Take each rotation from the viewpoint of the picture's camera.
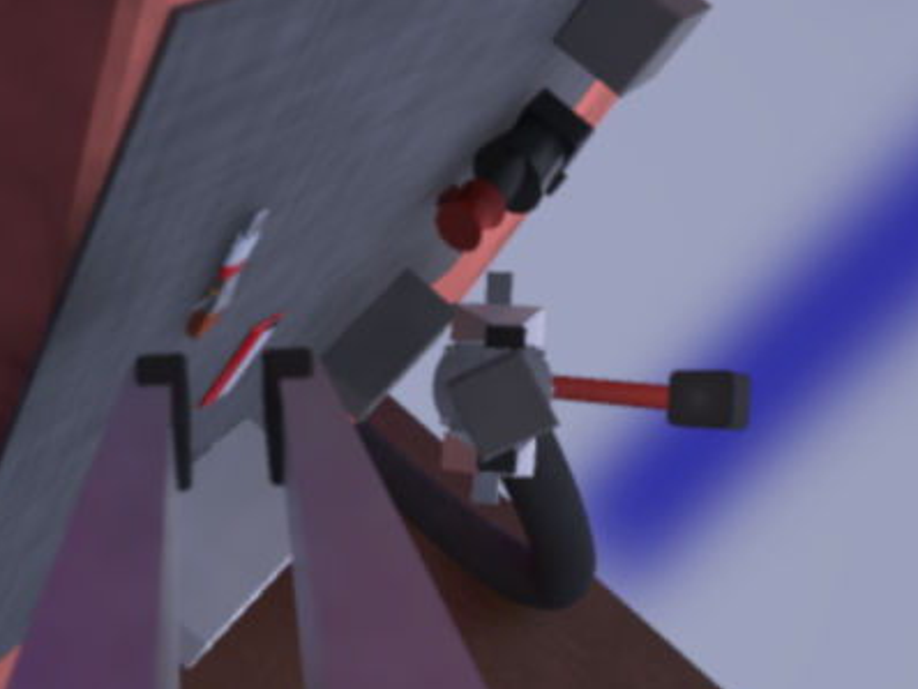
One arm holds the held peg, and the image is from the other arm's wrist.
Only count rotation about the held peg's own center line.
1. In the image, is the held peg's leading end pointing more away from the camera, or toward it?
toward
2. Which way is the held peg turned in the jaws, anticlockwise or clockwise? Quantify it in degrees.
30° anticlockwise
